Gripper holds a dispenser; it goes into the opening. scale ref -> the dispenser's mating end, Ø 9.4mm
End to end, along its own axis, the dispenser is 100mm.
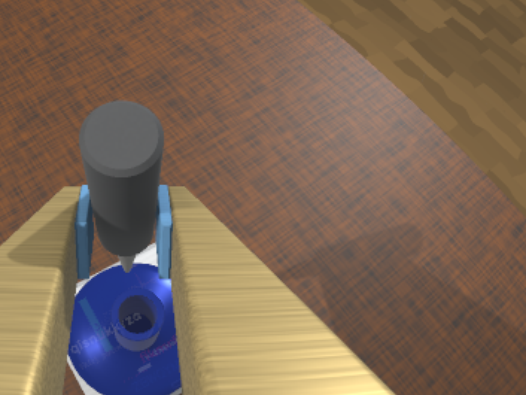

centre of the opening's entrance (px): (137, 314)
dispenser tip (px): (127, 270)
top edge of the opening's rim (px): (137, 294)
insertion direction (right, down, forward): [0.00, 0.36, 0.93]
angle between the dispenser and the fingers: 45.4°
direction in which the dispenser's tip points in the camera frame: [0.01, 0.37, 0.93]
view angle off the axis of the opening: 7.9°
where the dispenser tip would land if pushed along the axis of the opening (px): (127, 276)
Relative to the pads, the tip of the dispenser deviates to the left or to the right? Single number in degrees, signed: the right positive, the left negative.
0.3
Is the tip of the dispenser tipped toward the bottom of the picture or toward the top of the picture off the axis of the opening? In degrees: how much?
down, 0.5°
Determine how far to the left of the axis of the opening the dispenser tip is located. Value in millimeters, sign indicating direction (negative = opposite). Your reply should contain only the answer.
3.5
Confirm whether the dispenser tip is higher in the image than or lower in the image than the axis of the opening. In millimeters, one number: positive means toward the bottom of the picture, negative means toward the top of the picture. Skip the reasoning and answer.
-13.2
